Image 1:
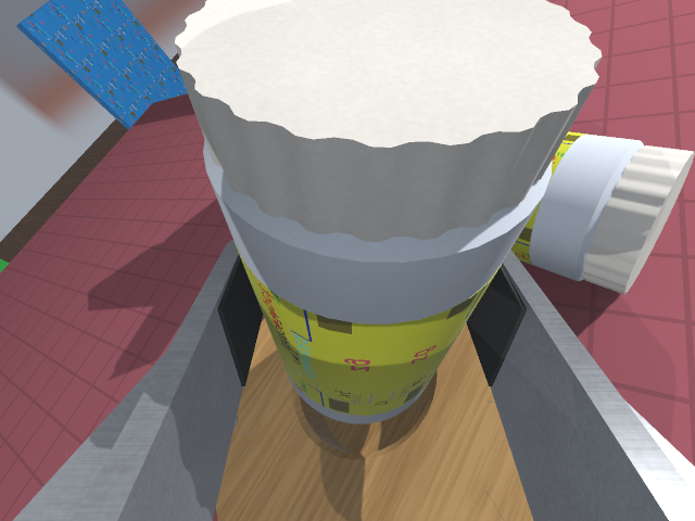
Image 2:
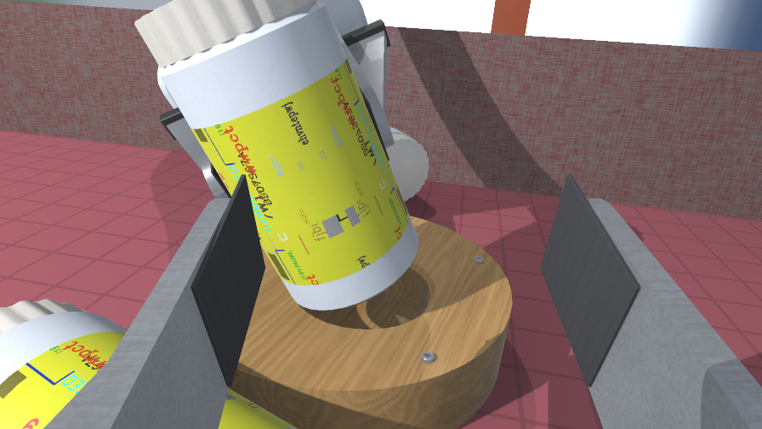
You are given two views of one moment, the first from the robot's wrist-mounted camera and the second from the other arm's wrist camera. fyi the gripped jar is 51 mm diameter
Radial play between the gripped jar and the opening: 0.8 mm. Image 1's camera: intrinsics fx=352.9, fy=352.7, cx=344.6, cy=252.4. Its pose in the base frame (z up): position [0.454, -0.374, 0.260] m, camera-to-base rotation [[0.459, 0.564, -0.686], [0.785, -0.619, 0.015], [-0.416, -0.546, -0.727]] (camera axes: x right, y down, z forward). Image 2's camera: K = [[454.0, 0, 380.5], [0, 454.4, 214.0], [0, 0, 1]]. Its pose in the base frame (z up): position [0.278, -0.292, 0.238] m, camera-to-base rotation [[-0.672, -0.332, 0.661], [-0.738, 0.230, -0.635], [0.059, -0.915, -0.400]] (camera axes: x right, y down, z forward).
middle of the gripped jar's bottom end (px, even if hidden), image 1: x=358, y=344
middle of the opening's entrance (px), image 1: x=359, y=370
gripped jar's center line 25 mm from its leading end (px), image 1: x=361, y=310
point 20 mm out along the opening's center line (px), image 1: x=335, y=351
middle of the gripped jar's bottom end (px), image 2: x=355, y=264
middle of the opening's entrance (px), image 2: x=364, y=284
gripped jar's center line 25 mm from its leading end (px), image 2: x=327, y=209
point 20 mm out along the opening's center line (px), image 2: x=366, y=238
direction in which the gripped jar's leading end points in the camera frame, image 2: [0.35, 0.82, 0.45]
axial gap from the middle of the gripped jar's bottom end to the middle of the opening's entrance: 11.7 mm
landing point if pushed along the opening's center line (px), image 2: x=354, y=291
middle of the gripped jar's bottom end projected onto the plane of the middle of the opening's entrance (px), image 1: x=370, y=355
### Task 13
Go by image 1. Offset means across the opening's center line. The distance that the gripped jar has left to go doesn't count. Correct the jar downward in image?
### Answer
Yes
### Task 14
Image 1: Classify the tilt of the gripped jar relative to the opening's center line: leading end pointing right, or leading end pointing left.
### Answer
left
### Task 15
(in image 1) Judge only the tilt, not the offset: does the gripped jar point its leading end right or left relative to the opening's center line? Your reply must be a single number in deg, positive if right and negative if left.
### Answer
-25
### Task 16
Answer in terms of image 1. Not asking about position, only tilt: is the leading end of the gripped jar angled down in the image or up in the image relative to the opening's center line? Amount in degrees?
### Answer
0°
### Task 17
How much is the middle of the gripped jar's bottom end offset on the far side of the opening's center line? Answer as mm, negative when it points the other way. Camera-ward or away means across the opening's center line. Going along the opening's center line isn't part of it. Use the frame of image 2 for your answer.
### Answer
-5.5
